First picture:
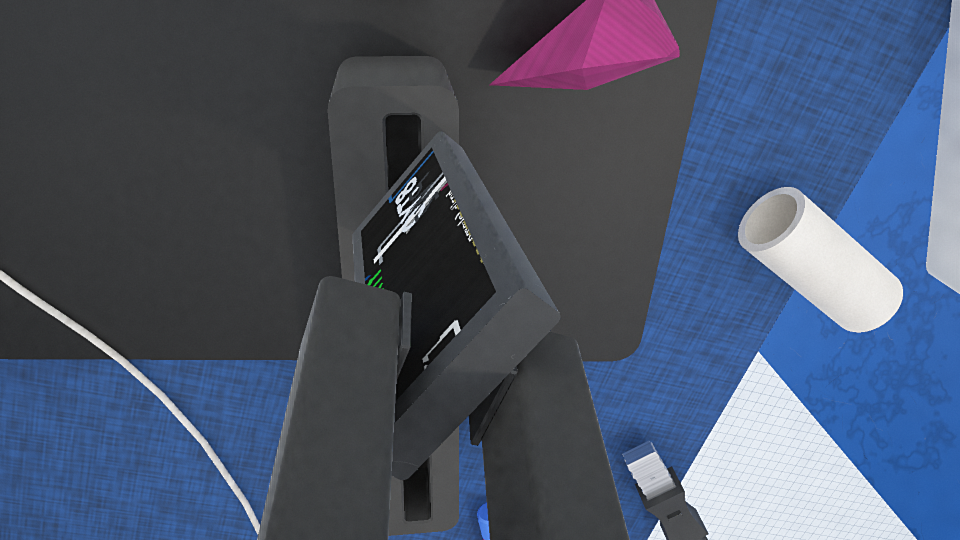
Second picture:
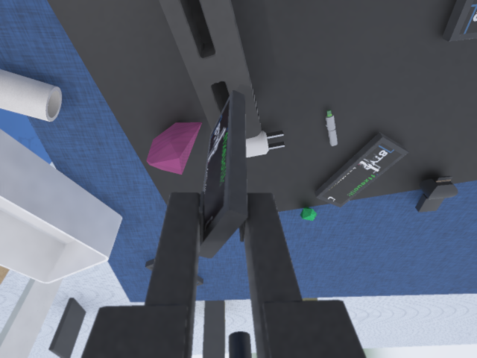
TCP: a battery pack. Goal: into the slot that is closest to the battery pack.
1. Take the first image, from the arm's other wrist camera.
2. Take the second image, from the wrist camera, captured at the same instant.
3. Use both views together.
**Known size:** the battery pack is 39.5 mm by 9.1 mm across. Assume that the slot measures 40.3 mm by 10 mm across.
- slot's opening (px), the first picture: (405, 184)
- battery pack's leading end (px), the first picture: (407, 193)
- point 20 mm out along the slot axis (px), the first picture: (407, 210)
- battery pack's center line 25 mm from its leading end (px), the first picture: (416, 227)
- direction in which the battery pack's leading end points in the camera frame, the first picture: [-0.18, -0.43, 0.89]
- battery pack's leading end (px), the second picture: (226, 116)
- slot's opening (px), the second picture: (226, 109)
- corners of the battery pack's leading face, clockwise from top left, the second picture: (232, 89), (245, 95), (221, 139), (209, 135)
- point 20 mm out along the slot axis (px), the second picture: (227, 125)
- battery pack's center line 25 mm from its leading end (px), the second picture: (225, 139)
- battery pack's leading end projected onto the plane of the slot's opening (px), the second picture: (226, 110)
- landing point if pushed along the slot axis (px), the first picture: (406, 183)

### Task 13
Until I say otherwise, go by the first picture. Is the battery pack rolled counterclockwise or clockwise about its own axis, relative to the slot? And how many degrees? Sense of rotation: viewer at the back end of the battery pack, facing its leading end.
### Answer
41.3° clockwise

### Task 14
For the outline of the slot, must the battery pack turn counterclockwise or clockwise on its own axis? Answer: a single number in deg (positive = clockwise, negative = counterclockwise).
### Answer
-41.3

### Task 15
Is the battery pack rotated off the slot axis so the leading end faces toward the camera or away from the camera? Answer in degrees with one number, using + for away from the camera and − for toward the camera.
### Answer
1.5

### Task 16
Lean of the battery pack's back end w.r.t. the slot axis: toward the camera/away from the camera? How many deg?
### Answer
1.5° toward

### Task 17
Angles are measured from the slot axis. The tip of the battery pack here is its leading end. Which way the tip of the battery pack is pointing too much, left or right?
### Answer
It points too much to the left.

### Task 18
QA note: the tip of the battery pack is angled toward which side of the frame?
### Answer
Left

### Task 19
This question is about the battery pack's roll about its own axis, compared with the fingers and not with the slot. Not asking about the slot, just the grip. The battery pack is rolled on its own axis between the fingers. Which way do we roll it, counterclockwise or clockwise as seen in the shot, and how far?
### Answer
Counterclockwise, 22.1°

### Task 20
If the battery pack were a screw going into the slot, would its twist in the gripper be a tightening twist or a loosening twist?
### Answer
It would be a tightening twist of 22.1 degrees.
